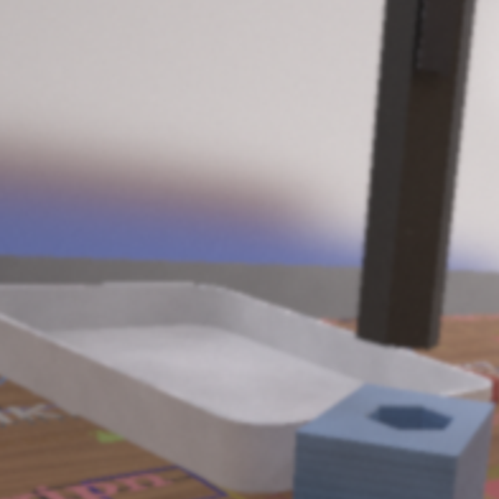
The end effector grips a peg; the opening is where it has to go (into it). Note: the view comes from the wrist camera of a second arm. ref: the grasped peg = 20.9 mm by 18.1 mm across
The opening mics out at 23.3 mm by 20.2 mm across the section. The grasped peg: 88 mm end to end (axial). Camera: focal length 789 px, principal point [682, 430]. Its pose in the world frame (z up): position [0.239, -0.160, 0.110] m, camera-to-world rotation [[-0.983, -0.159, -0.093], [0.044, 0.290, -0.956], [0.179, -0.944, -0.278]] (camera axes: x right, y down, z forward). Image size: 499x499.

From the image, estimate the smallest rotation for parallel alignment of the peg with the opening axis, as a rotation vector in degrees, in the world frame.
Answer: [-4, 0, 0]
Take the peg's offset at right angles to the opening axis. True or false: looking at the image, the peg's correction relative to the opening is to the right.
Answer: True
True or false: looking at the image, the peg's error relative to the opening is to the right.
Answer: False
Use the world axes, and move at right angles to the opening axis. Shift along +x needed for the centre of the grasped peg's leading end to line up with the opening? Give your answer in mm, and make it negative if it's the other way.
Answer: -4.1
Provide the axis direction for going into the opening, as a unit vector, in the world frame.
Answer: [0.00, 0.00, -1.00]
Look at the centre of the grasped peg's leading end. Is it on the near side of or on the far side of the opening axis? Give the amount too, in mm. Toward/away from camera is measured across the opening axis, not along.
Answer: Hard to tell from this view: probably between 10.0 mm to the near side and 0.0 mm. A closer look or another angle would help.
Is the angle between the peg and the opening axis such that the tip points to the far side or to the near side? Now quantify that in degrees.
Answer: near side, 3°
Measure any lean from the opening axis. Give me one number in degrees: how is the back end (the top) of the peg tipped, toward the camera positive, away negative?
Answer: -3°
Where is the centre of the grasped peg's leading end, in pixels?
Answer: [398, 342]
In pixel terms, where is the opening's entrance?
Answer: [411, 416]
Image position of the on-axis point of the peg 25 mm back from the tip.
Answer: [407, 244]
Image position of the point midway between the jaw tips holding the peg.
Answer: [429, 75]
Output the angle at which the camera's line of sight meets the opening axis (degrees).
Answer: 72°
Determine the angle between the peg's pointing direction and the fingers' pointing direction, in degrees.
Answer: 4°
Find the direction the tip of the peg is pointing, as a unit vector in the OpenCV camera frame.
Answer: [-0.18, 0.96, 0.22]
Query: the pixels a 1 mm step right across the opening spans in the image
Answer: 3.9
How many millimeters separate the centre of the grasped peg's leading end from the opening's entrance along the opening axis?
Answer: 20.4 mm
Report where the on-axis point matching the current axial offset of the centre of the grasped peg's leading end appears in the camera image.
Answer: [417, 342]
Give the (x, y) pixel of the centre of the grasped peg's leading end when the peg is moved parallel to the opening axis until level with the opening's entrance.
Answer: [392, 417]
